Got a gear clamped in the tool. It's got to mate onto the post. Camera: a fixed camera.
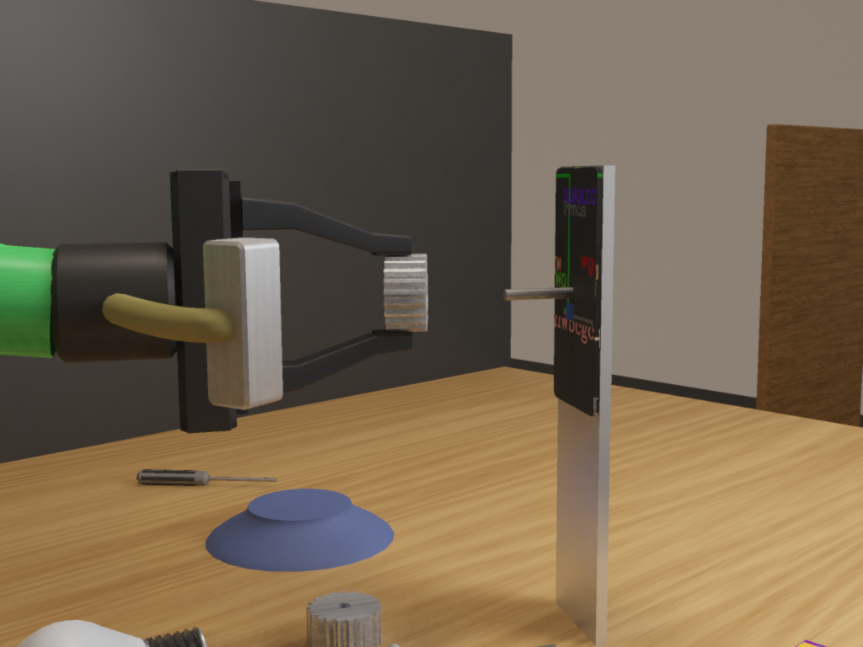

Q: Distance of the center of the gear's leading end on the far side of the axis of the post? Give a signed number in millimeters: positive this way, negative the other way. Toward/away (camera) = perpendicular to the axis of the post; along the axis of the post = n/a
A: 1.5

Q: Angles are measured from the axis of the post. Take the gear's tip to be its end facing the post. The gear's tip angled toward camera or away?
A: toward

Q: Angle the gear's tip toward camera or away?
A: away

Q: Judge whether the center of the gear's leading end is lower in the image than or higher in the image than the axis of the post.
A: higher

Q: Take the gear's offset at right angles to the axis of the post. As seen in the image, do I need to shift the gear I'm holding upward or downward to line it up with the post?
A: downward
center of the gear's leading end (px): [426, 292]
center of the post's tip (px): [504, 294]
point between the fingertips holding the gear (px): [408, 292]
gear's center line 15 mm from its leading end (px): [397, 292]
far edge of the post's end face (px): [503, 295]
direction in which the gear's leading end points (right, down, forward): [1.00, -0.01, -0.02]
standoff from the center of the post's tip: 40.8 mm
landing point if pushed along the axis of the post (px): [503, 290]
